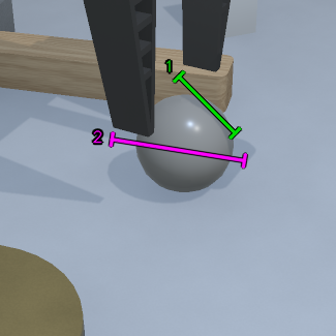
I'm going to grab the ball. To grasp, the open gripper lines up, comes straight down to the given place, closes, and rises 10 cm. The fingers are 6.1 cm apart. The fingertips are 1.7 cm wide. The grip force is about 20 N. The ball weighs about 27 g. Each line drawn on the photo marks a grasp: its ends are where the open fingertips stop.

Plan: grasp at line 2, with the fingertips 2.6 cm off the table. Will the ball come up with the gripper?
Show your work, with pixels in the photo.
Open fingertips: [111, 139] and [244, 160]
Way in: clear.
The fingers overlap it by 1.8 cm from their tips.
Width at the pads: 4.2 cm
Once gripped, the pads press on it about 15° from head-on.
Weight: about 27 g
Center of mass: [184, 143], 1.2 cm horizontally from the middle of where it's gripped
The pads can hold that.
Answer: Yes
